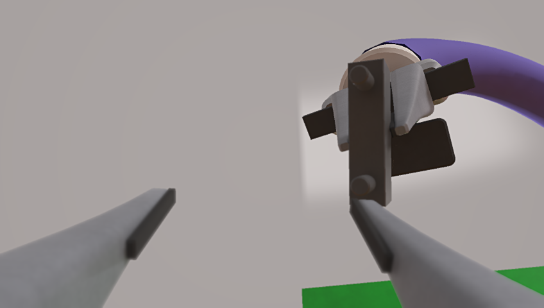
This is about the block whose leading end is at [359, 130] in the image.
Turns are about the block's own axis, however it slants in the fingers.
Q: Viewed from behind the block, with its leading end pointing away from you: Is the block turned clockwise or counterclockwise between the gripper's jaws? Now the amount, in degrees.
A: Counterclockwise, 15°

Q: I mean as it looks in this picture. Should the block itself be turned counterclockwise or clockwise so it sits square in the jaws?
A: Counterclockwise

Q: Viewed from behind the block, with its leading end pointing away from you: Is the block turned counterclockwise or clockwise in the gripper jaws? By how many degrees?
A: Counterclockwise, 15°

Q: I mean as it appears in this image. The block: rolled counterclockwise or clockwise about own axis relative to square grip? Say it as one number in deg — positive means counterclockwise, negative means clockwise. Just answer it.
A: -15
